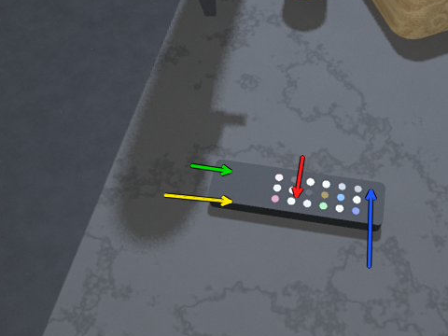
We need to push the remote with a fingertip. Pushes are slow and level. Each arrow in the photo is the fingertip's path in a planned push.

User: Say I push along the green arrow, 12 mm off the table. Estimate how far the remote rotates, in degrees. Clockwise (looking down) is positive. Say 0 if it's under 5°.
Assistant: 0
